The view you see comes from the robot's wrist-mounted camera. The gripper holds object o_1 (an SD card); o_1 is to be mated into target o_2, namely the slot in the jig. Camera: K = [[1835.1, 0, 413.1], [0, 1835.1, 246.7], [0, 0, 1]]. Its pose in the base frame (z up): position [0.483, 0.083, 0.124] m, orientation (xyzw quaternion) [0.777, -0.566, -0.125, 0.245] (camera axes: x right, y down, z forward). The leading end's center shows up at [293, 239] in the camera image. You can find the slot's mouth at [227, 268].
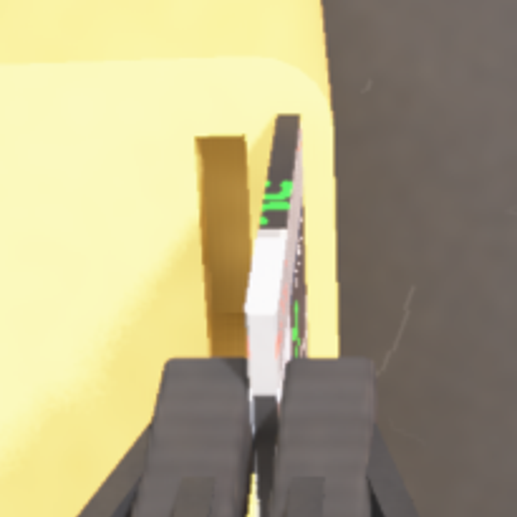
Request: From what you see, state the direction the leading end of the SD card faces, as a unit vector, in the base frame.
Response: [-0.02, -0.09, -1.00]

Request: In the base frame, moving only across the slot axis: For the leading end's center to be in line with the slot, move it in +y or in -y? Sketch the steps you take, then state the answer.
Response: Move right ≈ -5.7 mm, along [0.30, -0.95, 0.00]
Move away from the camera ≈ 3.2 mm, along [-0.95, -0.30, 0.00]
y: -5.7 × -0.95 + 3.2 × -0.3 = 4.5 mm
So: +y

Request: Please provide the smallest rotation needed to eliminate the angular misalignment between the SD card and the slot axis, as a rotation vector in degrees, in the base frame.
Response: [5, -1, 0]

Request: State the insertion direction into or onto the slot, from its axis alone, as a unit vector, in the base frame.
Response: [0.00, 0.00, -1.00]

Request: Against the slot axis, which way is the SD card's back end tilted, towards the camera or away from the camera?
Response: towards

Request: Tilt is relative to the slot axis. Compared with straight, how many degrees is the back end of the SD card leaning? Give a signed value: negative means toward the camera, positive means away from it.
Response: -3°

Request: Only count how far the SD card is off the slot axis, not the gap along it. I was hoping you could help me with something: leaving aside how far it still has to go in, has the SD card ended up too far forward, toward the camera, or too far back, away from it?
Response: forward

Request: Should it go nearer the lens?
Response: No

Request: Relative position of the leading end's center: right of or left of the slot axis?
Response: right
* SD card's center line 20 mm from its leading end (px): [278, 365]
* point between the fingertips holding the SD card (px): [271, 401]
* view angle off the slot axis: 32°
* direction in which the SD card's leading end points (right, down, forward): [0.00, -0.48, 0.87]

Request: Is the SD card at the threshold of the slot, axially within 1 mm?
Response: yes
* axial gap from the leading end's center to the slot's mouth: 0.8 mm
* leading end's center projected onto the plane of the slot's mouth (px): [293, 235]
